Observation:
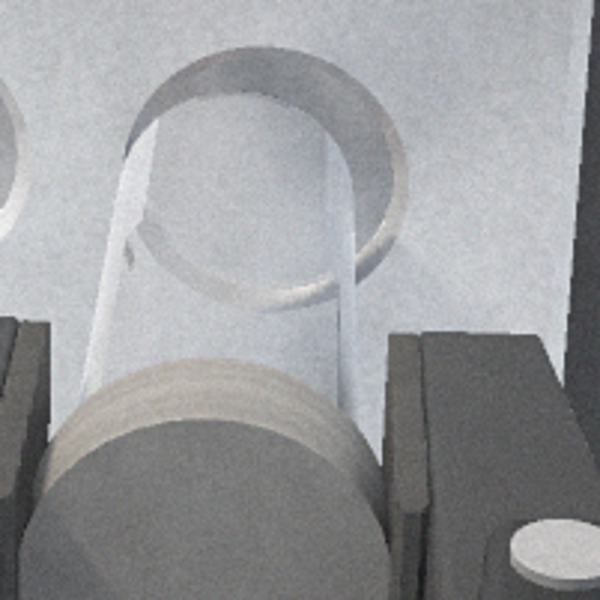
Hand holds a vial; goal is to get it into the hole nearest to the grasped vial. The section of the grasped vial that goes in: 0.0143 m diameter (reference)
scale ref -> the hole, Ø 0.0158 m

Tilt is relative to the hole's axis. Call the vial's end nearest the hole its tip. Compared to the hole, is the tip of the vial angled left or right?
Left.
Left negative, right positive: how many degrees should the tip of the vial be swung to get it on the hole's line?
5°
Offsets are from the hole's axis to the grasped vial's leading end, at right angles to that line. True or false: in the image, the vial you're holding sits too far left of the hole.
True
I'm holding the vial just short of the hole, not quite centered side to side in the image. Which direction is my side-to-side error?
Leftward.
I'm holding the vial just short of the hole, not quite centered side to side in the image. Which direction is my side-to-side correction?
Rightward.
